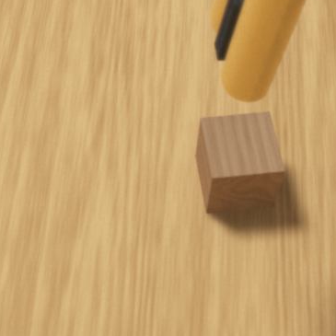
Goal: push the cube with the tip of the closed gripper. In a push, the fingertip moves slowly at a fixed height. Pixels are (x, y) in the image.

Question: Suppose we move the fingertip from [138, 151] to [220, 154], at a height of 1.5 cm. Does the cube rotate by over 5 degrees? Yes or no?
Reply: No
